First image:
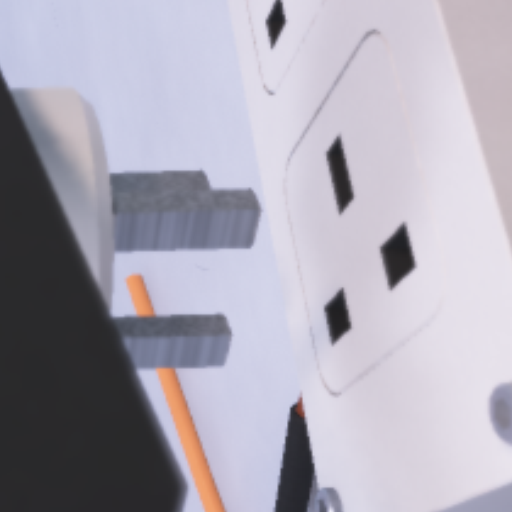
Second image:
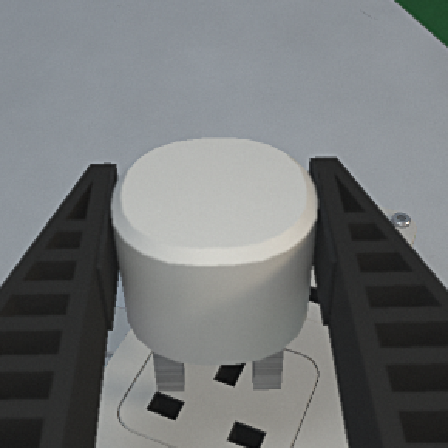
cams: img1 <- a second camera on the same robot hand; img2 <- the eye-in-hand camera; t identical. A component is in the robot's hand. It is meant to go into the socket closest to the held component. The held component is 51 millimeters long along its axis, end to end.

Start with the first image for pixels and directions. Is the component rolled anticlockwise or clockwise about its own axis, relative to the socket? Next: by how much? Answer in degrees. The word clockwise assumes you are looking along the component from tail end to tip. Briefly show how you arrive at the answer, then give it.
Across its tip, its midline runs from (207, 306) to (239, 150)
Matched to the socket, that would run from (200, 272) to (249, 187)
So it's rolled about 24° anticlockwise
Final answer: anticlockwise, 24°
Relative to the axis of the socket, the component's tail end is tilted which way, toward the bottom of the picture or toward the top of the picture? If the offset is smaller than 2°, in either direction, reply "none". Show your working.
Tip at (222, 233)
10 mm back along its center line: (148, 235)
If it were straight, that would be at (148, 235)
The difference has a component of 0.0 px toward the top of the picture
At about 7.32 px/mm, that's 0.0 / 7.32 = 0.0 mm
Its tail end leans asin(0.0 / 10) = 0° that way
Final answer: none
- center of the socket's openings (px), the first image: (350, 223)
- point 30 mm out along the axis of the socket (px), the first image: (128, 230)
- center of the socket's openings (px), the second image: (220, 390)
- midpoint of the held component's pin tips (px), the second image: (217, 351)
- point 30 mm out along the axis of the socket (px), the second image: (218, 313)
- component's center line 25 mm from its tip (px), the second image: (215, 279)
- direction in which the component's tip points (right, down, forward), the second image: [0.04, 0.77, 0.64]
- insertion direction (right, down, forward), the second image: [0.04, 0.77, 0.64]
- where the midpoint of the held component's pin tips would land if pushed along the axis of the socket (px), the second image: (219, 393)
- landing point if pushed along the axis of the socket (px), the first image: (352, 229)
